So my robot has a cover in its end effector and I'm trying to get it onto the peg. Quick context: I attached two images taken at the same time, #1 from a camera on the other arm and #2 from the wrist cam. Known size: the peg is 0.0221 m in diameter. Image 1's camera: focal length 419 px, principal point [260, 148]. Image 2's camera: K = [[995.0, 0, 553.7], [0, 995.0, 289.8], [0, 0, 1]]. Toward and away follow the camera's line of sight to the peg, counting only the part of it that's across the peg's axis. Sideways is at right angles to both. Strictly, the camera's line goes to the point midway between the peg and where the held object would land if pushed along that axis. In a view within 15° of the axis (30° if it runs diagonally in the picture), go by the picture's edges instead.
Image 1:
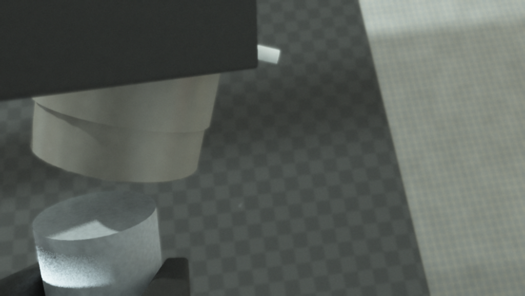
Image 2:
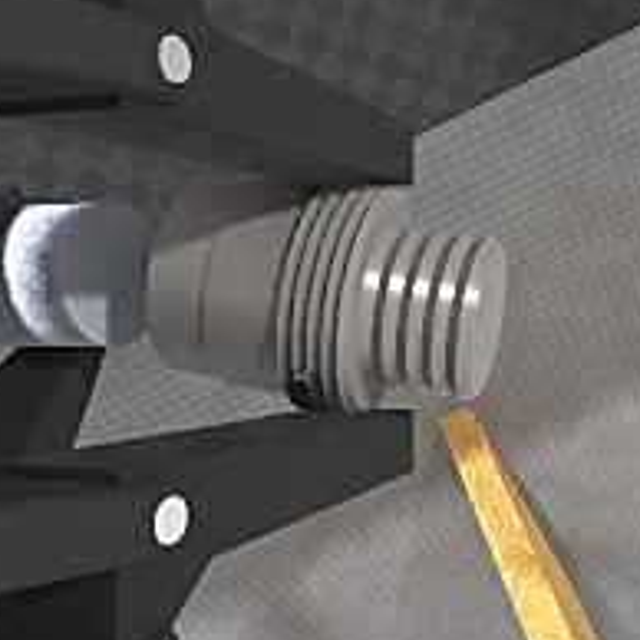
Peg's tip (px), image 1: [97, 212]
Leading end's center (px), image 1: [119, 154]
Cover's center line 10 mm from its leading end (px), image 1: [127, 104]
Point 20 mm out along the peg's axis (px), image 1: [82, 108]
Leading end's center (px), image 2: [197, 273]
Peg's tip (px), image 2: [116, 274]
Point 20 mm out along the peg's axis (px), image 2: [227, 273]
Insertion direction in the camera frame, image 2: [-0.95, 0.01, 0.31]
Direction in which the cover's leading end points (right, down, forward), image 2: [-0.98, -0.15, 0.12]
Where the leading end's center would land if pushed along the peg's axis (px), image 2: [144, 274]
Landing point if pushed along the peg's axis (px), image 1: [125, 201]

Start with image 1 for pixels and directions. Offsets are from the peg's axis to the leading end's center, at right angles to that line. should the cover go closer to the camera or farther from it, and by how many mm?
closer to the camera, 2.9 mm

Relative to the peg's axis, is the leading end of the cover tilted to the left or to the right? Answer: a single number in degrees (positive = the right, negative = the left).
-14.4

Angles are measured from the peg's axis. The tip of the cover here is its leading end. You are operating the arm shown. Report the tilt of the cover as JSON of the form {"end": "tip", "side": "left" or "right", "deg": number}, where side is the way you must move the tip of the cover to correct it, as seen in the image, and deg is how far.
{"end": "tip", "side": "right", "deg": 14.4}
